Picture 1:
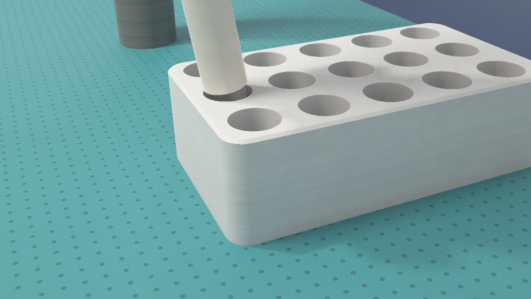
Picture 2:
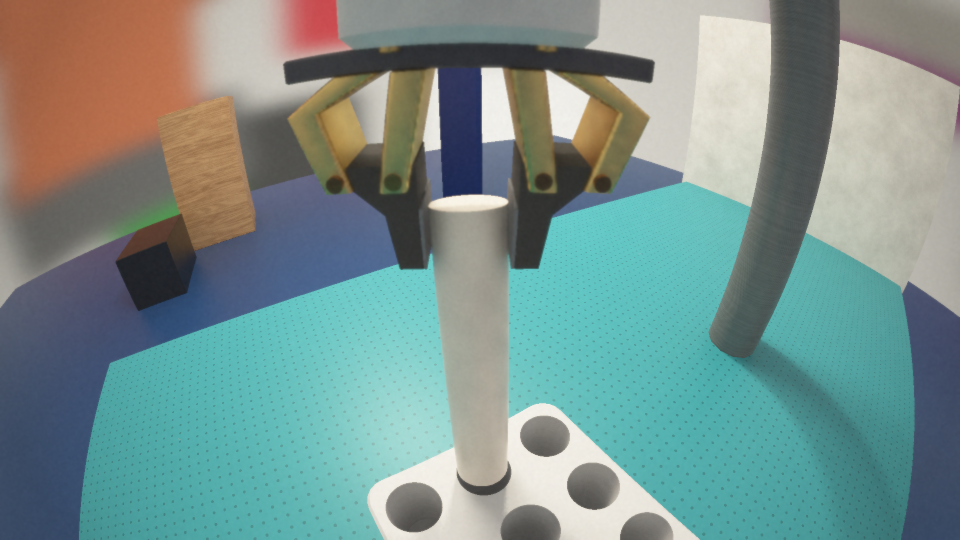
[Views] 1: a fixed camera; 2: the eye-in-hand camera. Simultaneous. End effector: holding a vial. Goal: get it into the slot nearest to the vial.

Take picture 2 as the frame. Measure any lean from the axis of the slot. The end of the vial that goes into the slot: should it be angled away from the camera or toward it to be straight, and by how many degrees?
Away from the camera, 9°
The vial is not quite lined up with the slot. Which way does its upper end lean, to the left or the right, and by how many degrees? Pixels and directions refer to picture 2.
To the left, 2°
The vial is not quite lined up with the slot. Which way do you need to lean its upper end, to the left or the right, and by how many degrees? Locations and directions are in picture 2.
To the right, 2°
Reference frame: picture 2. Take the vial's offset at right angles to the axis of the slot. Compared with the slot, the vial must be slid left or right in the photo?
Right
